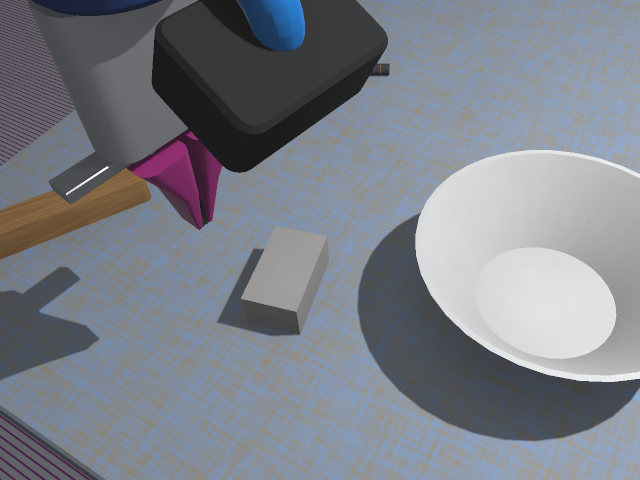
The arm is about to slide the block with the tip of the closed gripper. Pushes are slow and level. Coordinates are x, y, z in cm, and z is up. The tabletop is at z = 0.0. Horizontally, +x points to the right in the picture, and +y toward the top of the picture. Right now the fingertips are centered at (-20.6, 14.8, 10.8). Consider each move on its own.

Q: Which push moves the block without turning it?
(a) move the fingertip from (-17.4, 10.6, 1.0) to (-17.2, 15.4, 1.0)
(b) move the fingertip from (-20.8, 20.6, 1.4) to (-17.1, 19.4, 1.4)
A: (a)

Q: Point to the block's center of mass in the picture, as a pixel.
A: (287, 278)

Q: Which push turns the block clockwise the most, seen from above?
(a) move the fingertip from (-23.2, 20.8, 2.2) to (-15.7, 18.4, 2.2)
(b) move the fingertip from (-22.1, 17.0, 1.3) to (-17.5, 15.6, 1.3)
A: (a)

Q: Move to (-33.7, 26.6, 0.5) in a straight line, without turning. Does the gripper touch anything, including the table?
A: Yes
